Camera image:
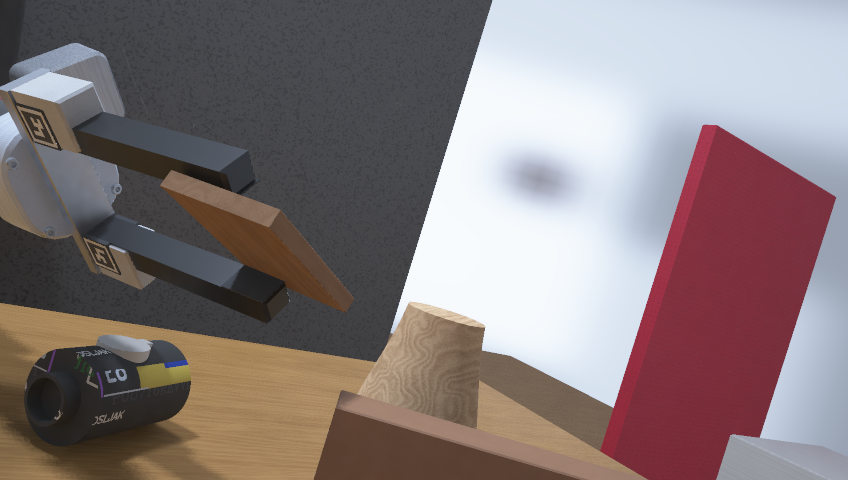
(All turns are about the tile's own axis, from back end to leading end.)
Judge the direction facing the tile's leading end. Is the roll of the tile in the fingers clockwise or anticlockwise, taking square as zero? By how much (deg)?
Anticlockwise, 23.4 deg

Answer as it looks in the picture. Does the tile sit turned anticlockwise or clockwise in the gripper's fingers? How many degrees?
Anticlockwise, 23.4 deg

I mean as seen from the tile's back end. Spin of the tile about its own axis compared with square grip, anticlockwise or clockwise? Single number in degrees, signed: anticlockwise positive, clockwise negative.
-23.4
